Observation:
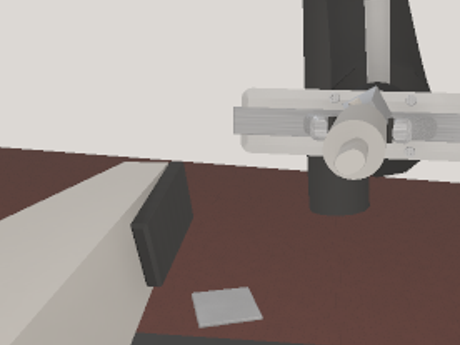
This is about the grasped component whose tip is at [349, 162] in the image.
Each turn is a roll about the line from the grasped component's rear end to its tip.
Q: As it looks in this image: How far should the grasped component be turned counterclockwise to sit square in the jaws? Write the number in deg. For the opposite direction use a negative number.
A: -29
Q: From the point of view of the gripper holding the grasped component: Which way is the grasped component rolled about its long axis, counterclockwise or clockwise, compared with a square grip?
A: clockwise
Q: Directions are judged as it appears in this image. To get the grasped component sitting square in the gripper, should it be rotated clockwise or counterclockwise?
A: clockwise
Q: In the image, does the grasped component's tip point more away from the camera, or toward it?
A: toward
